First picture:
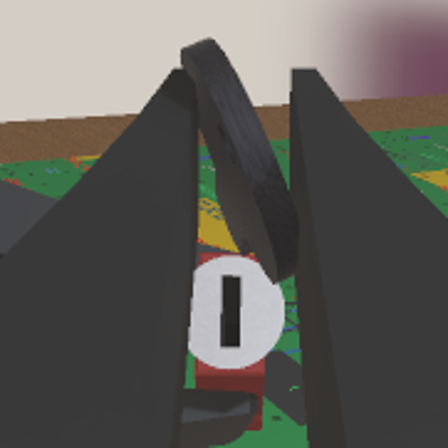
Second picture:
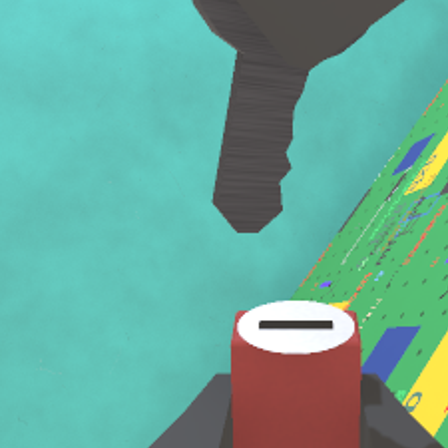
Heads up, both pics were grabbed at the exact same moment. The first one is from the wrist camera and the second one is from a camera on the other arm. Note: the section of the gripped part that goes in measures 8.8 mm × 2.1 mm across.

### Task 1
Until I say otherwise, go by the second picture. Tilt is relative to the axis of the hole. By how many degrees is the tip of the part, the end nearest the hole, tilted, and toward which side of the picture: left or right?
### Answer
11° to the left
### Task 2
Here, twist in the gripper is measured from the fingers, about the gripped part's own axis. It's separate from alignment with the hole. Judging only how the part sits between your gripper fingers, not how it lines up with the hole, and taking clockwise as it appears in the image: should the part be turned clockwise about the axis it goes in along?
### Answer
Yes
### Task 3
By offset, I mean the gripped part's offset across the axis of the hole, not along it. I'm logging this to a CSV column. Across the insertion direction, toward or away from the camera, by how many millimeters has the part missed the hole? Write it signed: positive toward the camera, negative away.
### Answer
-0.9
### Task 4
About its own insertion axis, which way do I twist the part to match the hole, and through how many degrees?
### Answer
Clockwise, through 25 degrees.
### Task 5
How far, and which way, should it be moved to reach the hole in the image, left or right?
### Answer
6.3 mm right
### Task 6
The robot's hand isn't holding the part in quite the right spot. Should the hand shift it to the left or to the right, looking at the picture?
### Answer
It should shift it to the right.
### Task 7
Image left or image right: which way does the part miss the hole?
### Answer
Image left
